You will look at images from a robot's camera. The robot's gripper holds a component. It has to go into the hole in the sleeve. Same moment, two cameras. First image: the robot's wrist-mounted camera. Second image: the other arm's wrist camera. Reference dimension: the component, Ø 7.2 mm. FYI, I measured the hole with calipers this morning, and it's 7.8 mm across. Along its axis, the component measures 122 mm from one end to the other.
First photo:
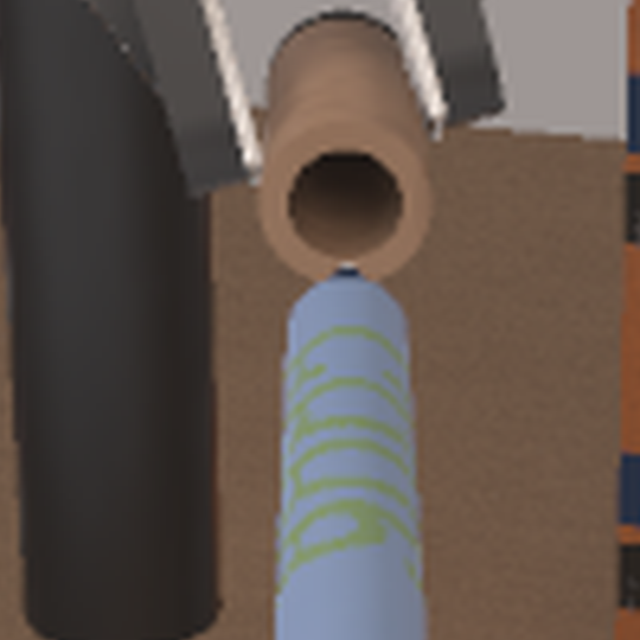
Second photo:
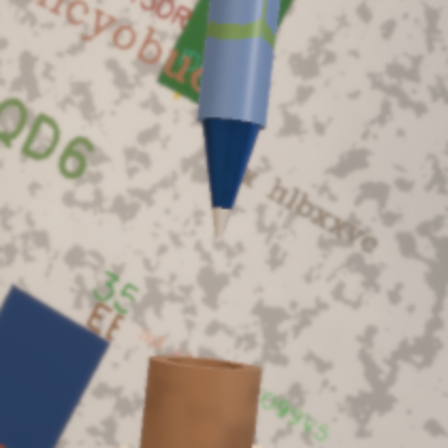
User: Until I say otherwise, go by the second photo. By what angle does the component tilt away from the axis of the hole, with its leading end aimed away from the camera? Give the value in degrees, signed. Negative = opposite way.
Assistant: 0
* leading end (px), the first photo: (346, 267)
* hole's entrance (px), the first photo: (345, 204)
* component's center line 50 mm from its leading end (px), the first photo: (350, 622)
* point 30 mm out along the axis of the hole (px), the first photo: (348, 367)
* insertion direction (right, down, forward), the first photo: [-0.06, -0.39, 0.92]
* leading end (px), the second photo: (218, 237)
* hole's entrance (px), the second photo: (205, 363)
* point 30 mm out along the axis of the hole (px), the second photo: (236, 72)
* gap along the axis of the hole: 12.9 mm
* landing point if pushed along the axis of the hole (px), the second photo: (205, 363)
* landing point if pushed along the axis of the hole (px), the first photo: (345, 203)
